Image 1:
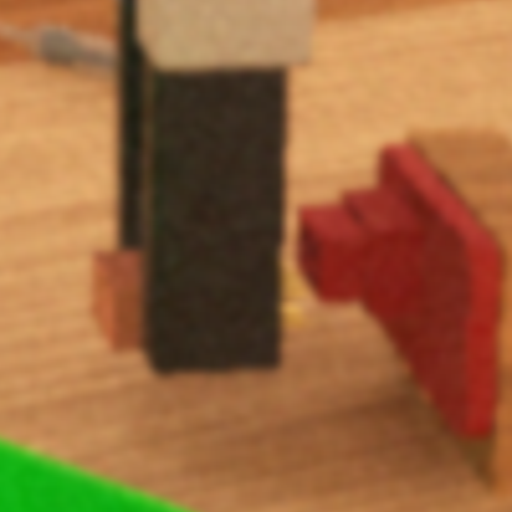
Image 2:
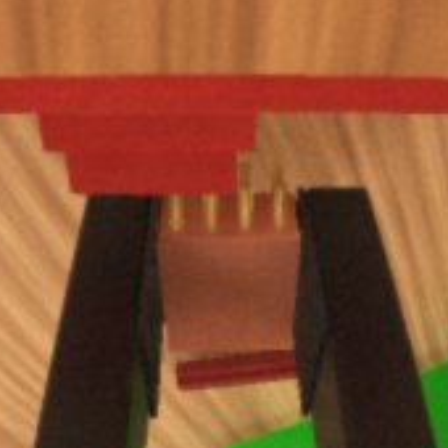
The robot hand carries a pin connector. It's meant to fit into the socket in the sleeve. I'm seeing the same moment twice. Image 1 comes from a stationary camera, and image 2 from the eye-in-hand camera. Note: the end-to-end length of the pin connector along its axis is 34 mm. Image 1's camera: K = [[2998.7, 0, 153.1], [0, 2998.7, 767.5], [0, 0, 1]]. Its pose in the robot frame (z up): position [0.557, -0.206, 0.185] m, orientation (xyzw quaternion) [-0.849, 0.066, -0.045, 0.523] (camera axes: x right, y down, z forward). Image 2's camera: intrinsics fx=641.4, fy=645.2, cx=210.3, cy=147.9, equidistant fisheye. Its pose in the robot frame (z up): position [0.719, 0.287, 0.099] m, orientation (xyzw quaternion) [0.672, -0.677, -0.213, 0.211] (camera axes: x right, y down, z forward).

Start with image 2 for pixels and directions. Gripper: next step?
Shift the pin connector 10.1 mm left and 3.6 mm to the near side. Then guide it straight in.

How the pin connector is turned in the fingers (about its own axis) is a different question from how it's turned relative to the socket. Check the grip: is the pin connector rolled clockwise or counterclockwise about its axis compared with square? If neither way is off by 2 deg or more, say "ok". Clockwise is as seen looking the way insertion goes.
ok
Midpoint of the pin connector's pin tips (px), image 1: [295, 294]
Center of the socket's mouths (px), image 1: [307, 254]
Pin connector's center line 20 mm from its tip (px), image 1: [182, 298]
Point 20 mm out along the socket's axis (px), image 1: [195, 258]
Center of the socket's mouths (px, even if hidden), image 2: [155, 169]
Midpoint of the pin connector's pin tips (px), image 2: [227, 175]
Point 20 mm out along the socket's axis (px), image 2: [162, 272]
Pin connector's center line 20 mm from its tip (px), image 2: [228, 272]
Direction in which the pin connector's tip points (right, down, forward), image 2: [-0.02, -0.83, -0.56]
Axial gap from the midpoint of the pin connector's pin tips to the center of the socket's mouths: 4.0 mm
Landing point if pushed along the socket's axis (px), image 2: [227, 152]
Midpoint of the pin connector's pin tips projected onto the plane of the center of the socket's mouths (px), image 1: [317, 293]
